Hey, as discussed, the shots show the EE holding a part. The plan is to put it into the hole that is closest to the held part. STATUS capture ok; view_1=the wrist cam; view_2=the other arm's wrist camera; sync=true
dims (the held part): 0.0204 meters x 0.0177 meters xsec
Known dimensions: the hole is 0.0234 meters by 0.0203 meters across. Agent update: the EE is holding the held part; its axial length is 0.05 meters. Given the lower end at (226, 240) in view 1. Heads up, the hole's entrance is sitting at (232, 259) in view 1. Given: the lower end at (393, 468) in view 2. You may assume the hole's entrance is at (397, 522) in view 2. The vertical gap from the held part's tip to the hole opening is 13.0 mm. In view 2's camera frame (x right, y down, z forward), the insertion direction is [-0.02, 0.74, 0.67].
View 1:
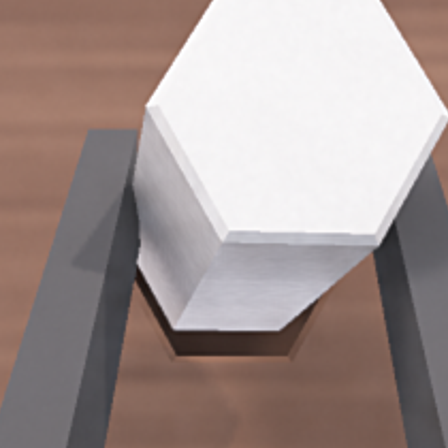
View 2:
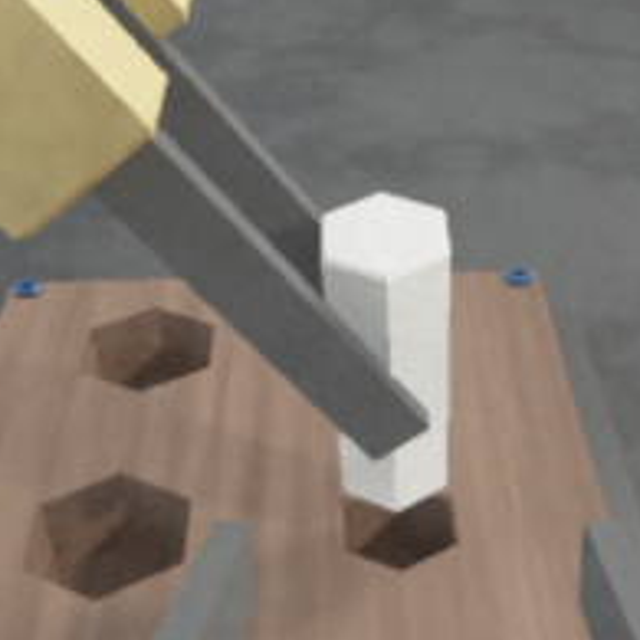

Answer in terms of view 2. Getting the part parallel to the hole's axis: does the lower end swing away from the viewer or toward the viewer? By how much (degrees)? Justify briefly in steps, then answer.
Lower end at (393, 468)
50 mm back along its center line: (383, 234)
If it were straight, that would be at (393, 211)
The difference has a component of 20.7 px toward the viewer
At about 3.47 px/mm, that's 20.7 / 3.47 = 6.0 mm
Its tail end leans asin(6.0 / 50) = 7° that way, so its lower end points away from the viewer
So: 7° toward
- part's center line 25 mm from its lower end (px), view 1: (256, 188)
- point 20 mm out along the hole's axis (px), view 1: (229, 218)
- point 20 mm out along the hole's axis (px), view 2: (398, 439)
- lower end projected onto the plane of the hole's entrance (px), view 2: (393, 520)
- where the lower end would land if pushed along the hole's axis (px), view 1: (228, 265)
